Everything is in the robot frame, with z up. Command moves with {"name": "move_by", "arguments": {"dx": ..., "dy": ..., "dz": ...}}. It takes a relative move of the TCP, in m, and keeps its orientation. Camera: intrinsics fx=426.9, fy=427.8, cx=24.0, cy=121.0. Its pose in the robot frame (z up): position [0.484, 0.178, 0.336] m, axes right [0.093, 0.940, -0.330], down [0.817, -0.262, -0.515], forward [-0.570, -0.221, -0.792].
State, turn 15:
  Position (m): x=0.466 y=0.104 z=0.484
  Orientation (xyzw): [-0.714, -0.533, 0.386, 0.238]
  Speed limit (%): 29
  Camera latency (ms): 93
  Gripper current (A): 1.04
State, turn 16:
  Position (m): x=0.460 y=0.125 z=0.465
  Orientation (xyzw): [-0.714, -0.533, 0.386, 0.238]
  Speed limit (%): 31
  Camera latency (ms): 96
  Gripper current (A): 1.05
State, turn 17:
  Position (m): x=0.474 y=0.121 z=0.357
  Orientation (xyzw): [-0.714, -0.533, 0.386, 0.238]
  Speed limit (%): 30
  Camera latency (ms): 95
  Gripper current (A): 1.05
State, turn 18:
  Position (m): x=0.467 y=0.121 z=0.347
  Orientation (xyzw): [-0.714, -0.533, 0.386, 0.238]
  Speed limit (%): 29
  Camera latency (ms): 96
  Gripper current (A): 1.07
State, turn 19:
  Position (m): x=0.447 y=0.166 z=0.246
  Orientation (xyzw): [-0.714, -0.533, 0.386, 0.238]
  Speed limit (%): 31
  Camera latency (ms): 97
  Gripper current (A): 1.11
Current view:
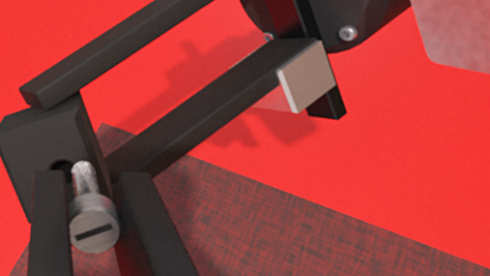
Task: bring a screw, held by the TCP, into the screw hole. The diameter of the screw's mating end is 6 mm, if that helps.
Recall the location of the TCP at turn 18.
x=0.467 y=0.121 z=0.347
